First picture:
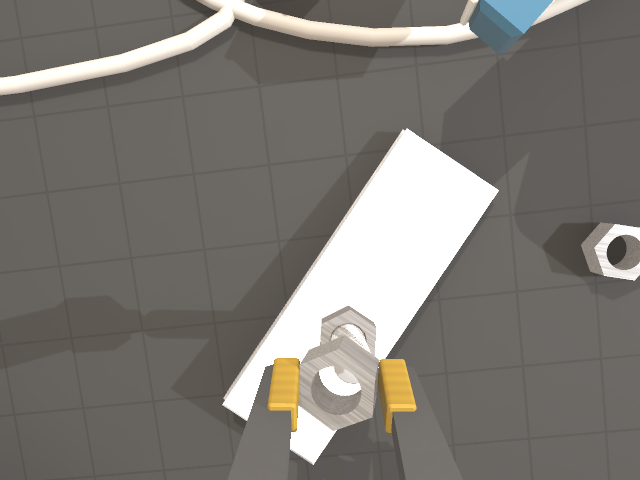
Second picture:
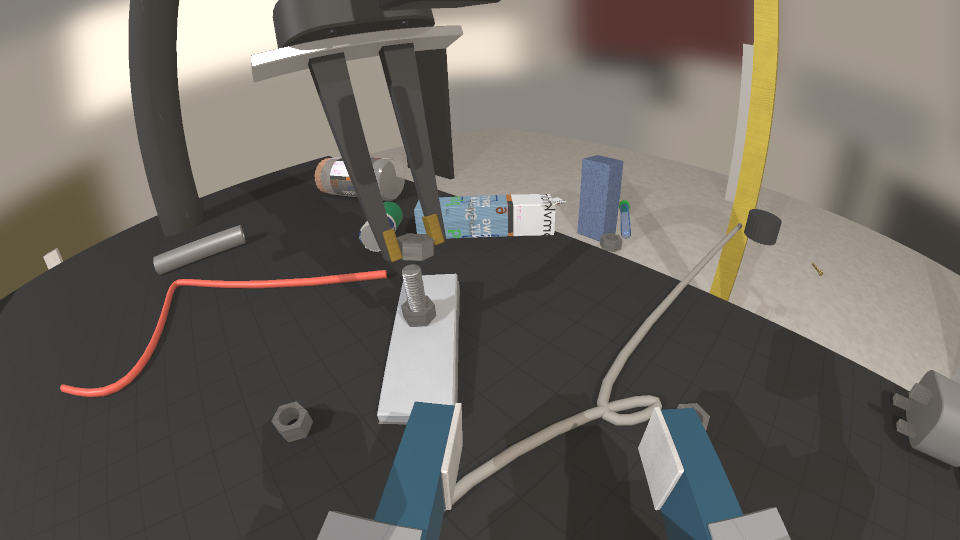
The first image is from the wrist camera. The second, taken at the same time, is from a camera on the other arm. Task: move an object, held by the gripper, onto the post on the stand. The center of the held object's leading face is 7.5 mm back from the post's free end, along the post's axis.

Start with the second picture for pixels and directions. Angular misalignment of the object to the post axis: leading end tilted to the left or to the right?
Left
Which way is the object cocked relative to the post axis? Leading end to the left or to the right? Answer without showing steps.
Left
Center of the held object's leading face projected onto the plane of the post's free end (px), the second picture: (416, 267)
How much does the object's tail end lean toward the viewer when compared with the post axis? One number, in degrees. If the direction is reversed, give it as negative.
-12
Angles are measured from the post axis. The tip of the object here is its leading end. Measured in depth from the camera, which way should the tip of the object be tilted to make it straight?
Away from the camera
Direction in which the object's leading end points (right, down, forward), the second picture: [-0.06, 0.93, 0.37]
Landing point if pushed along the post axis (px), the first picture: (341, 363)
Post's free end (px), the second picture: (411, 269)
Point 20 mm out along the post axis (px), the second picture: (405, 234)
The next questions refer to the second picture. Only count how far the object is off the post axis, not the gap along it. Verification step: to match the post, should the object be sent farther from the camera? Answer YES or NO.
NO
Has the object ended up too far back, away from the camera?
Yes
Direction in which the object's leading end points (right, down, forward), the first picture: [0.21, -0.16, 0.96]
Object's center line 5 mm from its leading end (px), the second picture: (414, 245)
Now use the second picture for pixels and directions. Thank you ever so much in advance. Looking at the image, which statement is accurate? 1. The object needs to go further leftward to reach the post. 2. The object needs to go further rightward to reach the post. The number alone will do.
1
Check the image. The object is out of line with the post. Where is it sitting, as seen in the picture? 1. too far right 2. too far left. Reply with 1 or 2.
1
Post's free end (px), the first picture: (353, 364)
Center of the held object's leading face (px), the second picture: (414, 255)
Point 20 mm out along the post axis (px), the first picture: (360, 393)
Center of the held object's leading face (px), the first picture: (342, 373)
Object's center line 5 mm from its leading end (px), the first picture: (338, 383)
